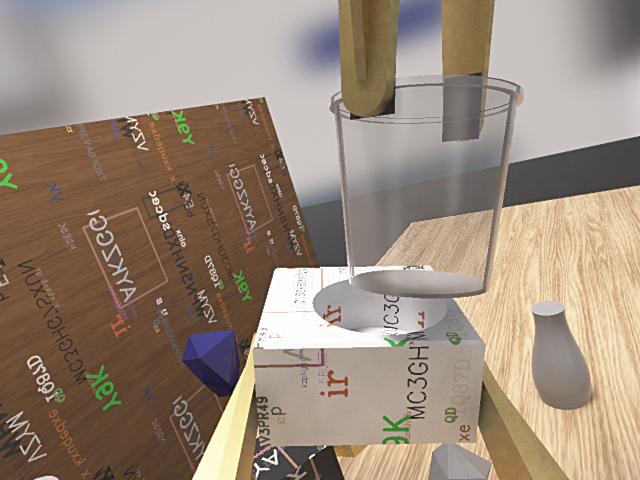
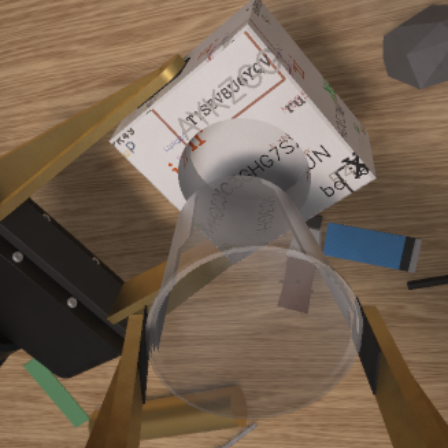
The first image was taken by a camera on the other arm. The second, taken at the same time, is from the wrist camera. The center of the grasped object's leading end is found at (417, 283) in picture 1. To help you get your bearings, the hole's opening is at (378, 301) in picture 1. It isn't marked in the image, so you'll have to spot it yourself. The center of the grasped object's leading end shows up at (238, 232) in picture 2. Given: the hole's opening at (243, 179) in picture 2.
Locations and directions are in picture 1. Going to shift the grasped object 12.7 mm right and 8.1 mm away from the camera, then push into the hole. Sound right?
Not yet. That move goes the wrong way. Tilt the grasped object's rear end 12° towards the camera, pivoting on its leading end. Shift the grasped object 12.7 mm left and 8.1 mm away from the camera. Then push it straight in.
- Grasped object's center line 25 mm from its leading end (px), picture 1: (419, 205)
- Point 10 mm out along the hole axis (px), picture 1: (378, 275)
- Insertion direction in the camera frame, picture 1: [0.02, 0.96, 0.29]
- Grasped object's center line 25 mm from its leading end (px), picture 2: (244, 272)
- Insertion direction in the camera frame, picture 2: [0.15, -0.55, 0.82]
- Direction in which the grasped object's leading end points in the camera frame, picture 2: [-0.02, -0.45, 0.89]
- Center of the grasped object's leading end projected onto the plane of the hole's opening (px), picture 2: (241, 214)
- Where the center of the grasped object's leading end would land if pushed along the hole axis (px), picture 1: (415, 314)
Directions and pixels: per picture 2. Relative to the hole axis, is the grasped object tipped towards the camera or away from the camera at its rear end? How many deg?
8° towards
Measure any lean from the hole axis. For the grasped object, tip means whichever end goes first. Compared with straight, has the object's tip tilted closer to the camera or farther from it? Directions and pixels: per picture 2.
Farther from the camera.
